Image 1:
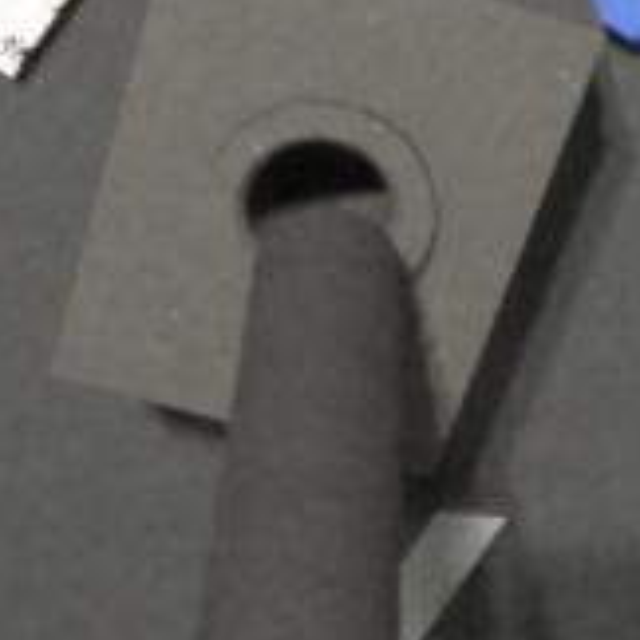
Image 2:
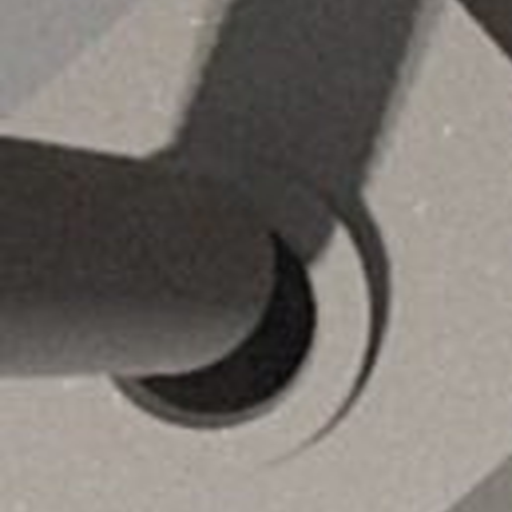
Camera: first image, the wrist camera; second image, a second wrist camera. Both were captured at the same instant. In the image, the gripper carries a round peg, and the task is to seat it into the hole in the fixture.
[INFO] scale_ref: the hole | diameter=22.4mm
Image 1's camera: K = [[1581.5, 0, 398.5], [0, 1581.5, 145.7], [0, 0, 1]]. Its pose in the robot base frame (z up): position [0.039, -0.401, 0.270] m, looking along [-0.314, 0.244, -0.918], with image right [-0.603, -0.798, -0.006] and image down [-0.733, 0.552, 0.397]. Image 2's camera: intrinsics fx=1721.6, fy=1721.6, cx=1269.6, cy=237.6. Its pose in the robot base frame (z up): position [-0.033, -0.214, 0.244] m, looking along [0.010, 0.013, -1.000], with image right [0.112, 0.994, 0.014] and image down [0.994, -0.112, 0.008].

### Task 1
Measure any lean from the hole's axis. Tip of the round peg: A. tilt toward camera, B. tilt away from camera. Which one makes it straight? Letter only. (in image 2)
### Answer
A
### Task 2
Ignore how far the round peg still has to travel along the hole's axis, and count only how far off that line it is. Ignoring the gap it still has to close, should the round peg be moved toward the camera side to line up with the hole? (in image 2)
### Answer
No
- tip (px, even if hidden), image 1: (328, 263)
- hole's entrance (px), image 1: (318, 214)
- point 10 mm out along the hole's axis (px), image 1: (314, 244)
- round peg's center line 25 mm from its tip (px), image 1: (320, 362)
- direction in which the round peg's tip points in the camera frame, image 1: [0.00, -0.46, 0.89]
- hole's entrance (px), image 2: (206, 314)
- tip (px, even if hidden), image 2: (178, 268)
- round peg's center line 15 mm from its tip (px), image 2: (87, 263)
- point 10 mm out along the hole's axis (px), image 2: (148, 319)
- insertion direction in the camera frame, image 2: [-0.01, -0.01, 1.00]
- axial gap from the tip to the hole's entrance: 6.7 mm
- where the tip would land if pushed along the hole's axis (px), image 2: (216, 267)
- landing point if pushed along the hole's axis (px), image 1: (330, 243)
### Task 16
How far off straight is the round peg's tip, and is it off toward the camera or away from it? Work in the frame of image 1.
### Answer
4°, toward the camera
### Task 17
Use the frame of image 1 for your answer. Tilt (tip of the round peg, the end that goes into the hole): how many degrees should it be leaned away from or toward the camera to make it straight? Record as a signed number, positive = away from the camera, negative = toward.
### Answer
4°
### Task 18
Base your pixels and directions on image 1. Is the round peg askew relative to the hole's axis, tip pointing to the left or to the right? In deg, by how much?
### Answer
1° left
